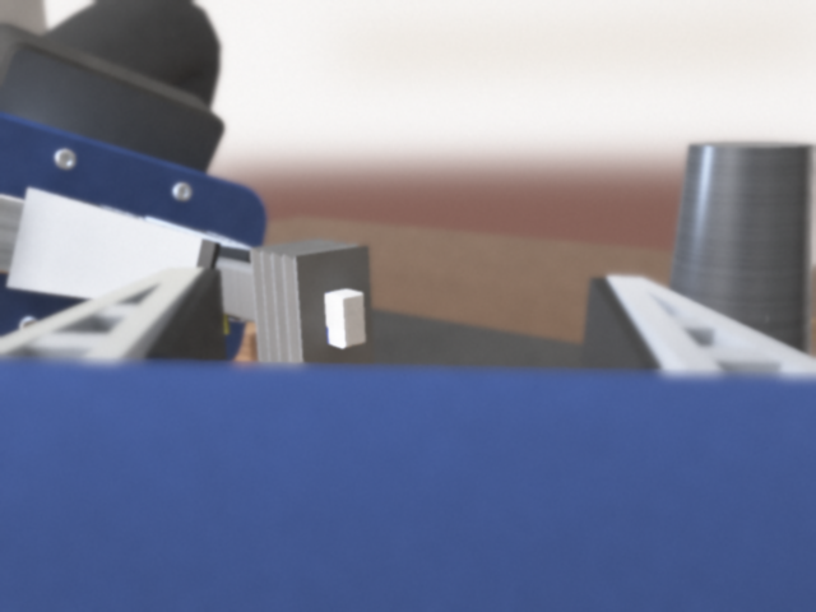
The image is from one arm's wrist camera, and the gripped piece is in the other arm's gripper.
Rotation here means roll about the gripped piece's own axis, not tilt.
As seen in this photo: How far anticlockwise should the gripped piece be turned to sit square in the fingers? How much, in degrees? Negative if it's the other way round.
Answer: -19
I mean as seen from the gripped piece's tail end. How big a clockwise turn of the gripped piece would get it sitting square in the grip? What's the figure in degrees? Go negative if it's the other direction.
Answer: -19
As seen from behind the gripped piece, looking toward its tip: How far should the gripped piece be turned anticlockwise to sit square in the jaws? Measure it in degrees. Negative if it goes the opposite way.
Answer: 19
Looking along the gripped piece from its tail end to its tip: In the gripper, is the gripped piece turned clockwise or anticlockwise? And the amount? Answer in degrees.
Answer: Clockwise, 19°
